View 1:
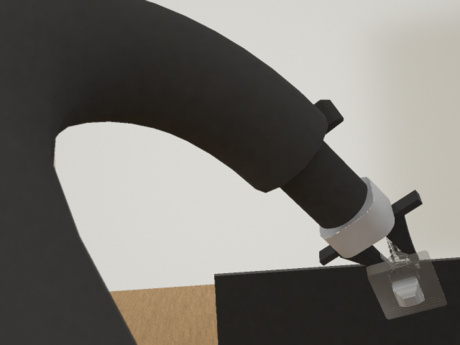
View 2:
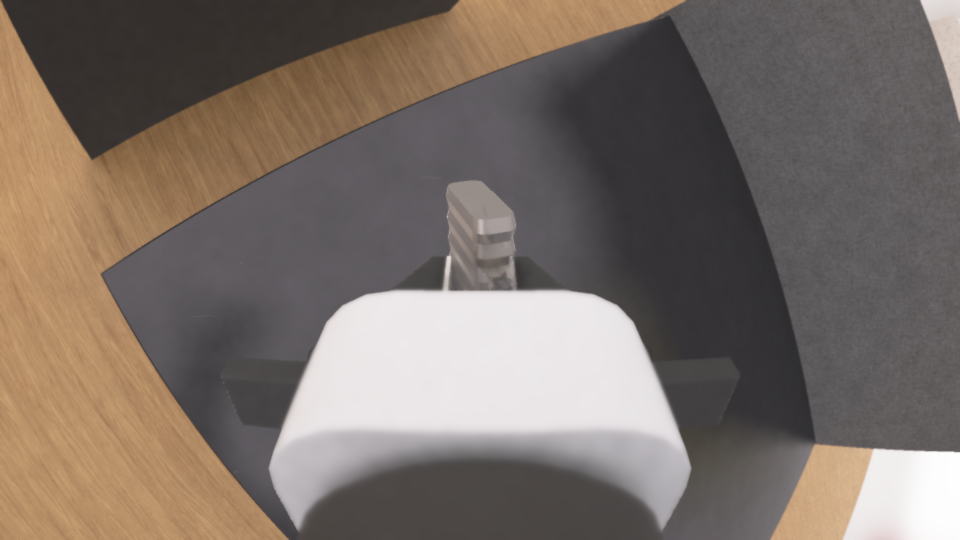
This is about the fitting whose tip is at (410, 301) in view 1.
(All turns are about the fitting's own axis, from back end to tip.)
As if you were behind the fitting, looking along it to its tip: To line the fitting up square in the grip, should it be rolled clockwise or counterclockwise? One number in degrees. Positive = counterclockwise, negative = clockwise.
-18.9
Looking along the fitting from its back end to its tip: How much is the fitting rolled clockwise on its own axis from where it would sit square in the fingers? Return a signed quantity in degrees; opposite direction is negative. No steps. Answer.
-18.9
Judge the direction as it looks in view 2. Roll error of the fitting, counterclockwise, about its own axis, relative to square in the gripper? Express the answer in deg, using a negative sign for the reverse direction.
+18.9
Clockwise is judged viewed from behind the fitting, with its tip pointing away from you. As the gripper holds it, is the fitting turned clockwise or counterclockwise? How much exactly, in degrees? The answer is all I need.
counterclockwise, 18.9°
